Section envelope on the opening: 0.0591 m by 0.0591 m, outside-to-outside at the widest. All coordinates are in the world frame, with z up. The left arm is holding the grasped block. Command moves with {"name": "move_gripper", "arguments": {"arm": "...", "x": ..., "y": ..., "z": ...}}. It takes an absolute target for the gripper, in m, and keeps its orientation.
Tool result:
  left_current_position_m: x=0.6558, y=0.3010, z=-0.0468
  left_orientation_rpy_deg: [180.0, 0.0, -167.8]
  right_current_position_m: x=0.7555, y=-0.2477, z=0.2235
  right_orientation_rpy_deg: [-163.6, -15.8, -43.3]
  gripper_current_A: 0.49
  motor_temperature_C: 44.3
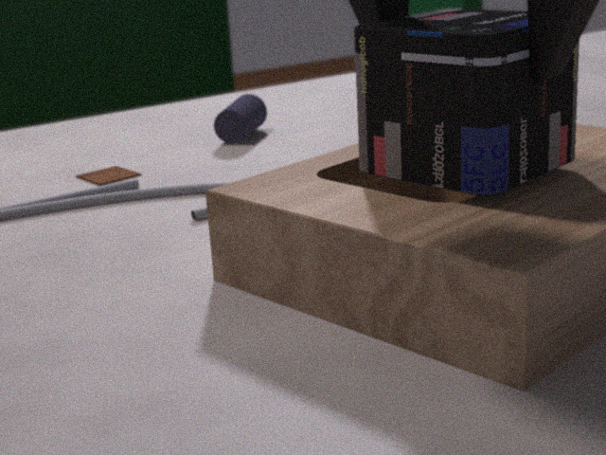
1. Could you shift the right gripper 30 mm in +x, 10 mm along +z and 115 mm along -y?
{"name": "move_gripper", "arguments": {"arm": "right", "x": 0.7855, "y": -0.3627, "z": 0.2335}}

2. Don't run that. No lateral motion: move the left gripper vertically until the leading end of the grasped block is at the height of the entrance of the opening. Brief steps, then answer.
Now at x=0.6558, y=0.3010, z=-0.0468
Move by x=0.0000, y=0.0000, z=-0.0034
x: 0.6558 + 0.0000 = 0.6558
y: 0.3010 + 0.0000 = 0.3010
z: -0.0468 - 0.0034 = -0.0502
=> {"name": "move_gripper", "arguments": {"arm": "left", "x": 0.6558, "y": 0.3010, "z": -0.0502}}

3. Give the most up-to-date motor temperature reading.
44.3 C
